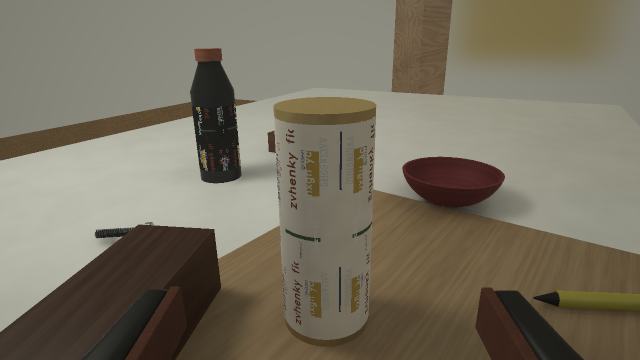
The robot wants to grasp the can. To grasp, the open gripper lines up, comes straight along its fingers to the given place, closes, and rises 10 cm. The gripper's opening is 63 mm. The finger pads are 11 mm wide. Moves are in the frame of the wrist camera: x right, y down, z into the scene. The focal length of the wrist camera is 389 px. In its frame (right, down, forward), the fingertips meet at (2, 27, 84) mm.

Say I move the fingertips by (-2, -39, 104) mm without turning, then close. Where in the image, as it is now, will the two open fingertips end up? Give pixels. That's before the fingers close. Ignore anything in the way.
(255, 155) and (386, 154)

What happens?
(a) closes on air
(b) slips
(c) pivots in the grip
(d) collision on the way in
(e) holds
b

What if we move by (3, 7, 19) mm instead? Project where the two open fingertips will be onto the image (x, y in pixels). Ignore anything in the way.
(222, 310) and (460, 311)
